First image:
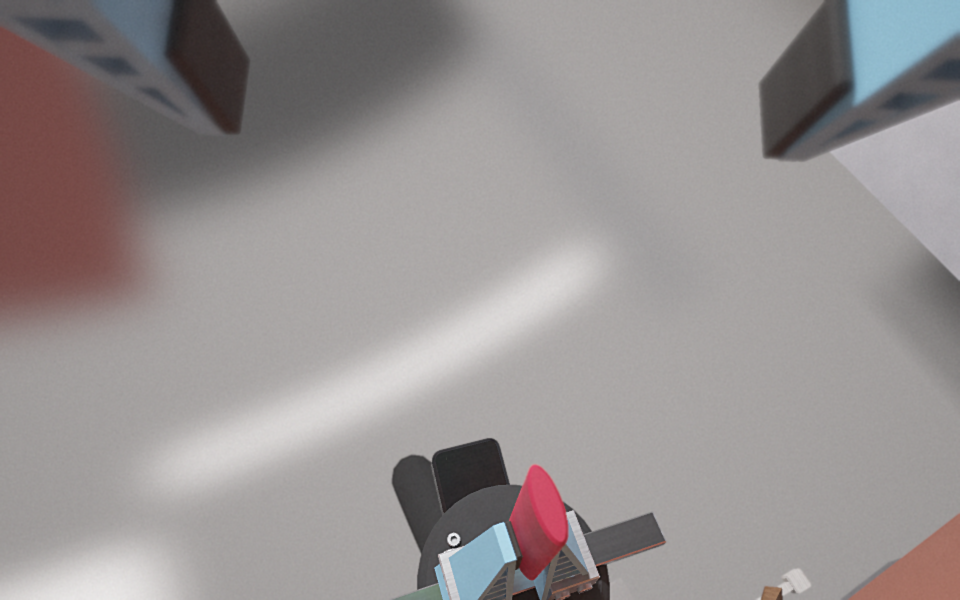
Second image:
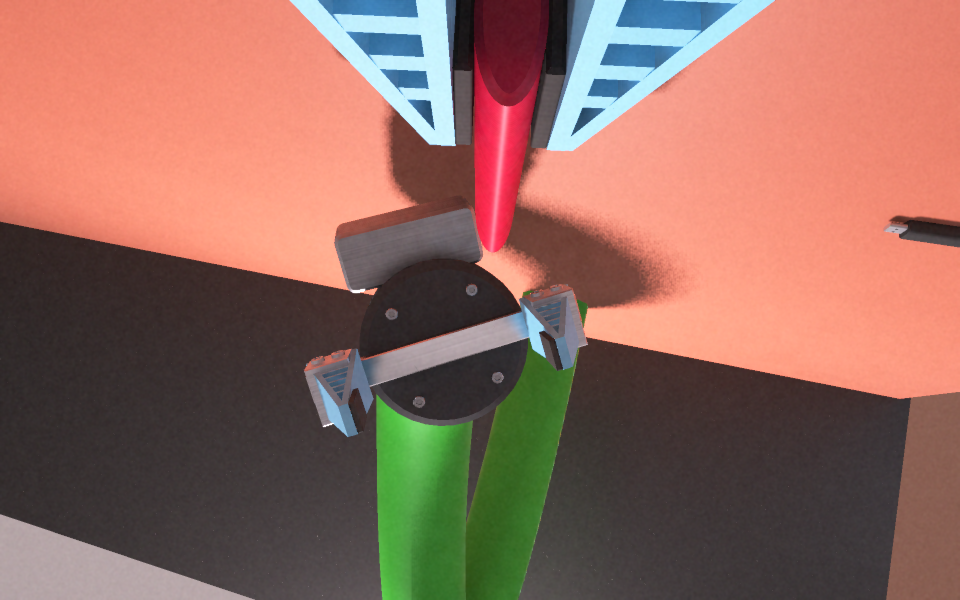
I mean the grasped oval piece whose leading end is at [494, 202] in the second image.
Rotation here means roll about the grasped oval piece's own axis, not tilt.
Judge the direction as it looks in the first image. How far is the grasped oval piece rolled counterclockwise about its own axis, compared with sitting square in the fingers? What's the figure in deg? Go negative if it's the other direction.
0
